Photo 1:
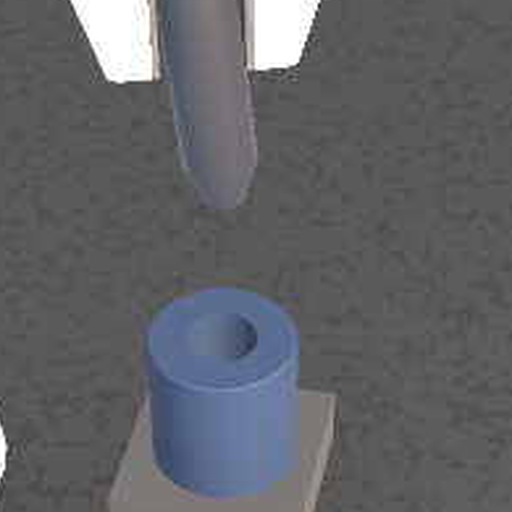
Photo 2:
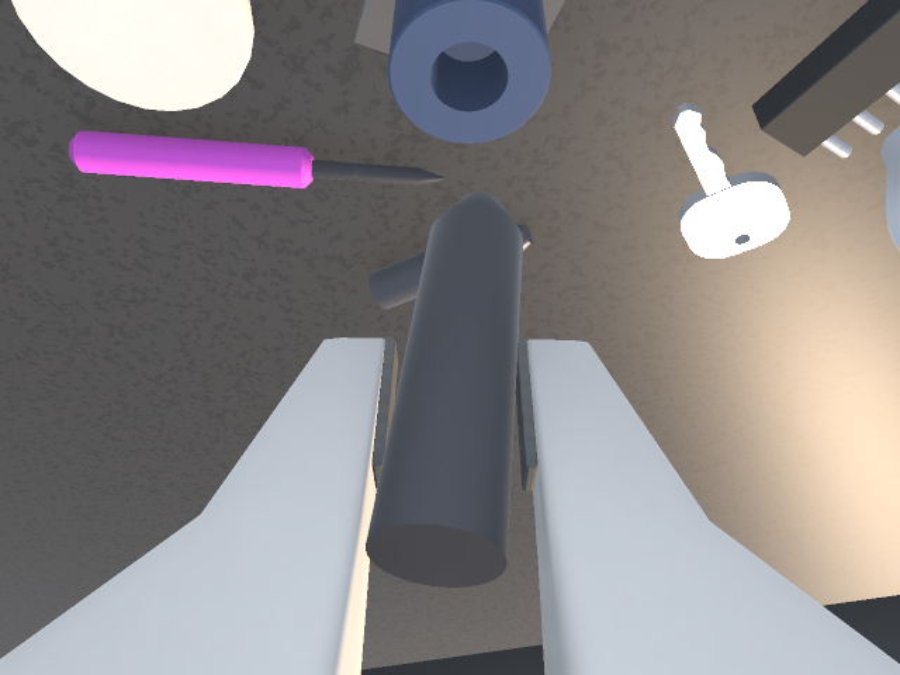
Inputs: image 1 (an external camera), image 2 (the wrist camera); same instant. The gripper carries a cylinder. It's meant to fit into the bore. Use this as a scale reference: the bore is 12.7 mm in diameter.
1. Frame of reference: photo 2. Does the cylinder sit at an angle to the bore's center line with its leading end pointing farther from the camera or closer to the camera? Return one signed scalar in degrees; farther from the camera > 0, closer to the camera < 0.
8
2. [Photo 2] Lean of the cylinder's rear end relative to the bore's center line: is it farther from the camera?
No
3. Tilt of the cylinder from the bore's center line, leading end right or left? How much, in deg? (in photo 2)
5 degrees right
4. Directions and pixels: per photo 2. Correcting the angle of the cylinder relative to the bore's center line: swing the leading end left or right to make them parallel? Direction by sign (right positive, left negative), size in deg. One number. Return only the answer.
-5
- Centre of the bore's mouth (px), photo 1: [221, 337]
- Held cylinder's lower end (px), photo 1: [226, 200]
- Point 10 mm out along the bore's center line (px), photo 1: [220, 294]
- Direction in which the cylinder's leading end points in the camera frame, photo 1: [0.11, 0.77, 0.63]
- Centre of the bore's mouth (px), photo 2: [469, 78]
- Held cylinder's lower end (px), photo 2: [480, 209]
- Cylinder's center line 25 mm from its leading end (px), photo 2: [462, 343]
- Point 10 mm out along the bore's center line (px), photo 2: [469, 116]
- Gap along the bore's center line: 30.5 mm
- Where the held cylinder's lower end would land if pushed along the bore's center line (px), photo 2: [477, 78]
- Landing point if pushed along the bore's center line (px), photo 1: [229, 336]
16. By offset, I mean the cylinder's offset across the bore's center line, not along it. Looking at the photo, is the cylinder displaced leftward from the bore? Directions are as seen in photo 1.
No
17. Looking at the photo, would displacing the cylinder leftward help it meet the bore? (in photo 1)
Yes
